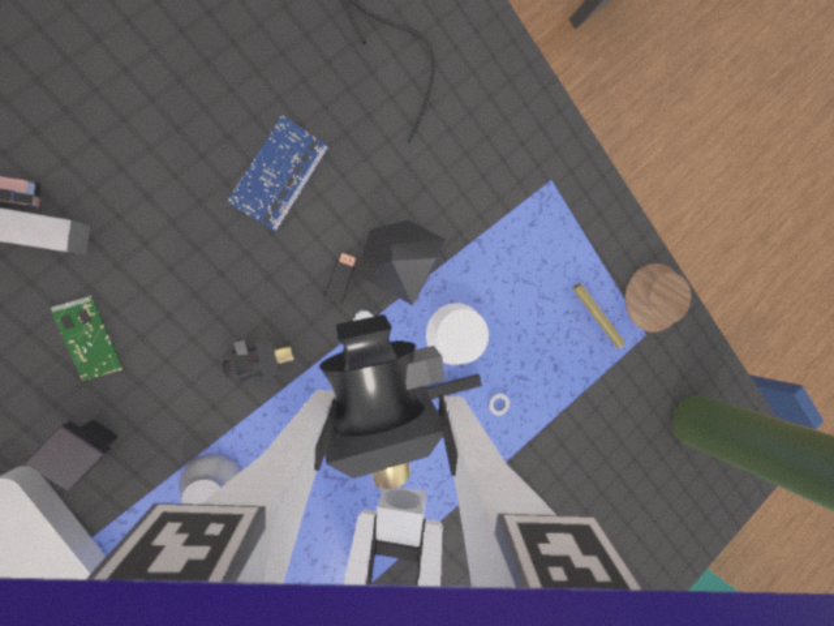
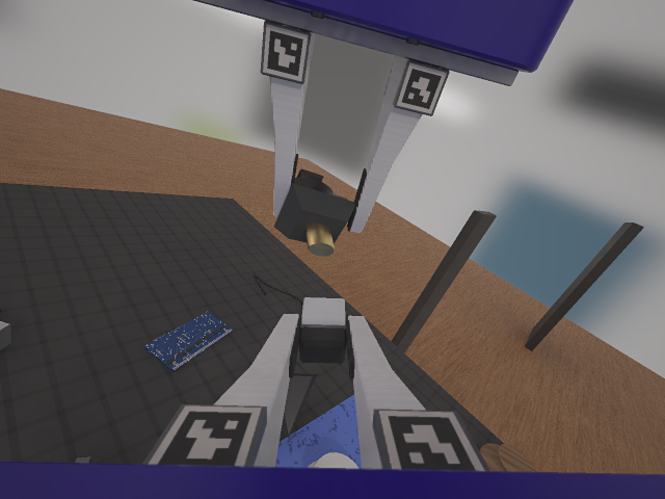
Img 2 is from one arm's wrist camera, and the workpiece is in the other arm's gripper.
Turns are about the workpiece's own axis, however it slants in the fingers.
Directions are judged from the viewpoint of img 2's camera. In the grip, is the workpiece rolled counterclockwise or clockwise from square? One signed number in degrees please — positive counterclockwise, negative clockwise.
-13

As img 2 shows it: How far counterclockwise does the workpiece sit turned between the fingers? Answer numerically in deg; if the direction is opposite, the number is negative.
-13

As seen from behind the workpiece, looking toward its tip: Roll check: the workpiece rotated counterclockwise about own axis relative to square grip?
yes
